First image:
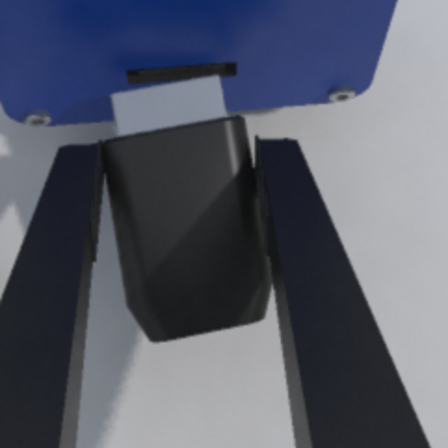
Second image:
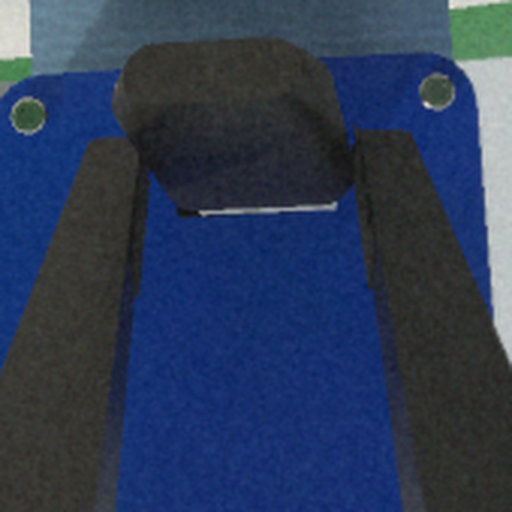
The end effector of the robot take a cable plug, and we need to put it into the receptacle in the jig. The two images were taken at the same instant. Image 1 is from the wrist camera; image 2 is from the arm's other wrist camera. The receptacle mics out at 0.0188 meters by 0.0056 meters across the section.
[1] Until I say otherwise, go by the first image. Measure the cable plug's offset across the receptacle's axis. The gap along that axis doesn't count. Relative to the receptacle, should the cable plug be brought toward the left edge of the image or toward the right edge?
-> It should be brought toward the right edge.
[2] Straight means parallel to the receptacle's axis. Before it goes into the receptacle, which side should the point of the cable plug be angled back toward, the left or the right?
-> It should be angled back toward the right.
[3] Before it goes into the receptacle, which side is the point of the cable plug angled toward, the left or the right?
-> It's angled toward the left.
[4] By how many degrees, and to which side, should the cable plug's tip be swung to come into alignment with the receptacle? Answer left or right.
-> 6 degrees, right
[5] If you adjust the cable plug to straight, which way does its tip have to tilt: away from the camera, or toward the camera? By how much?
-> Away from the camera, 23 degrees
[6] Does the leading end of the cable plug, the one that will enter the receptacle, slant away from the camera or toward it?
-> toward
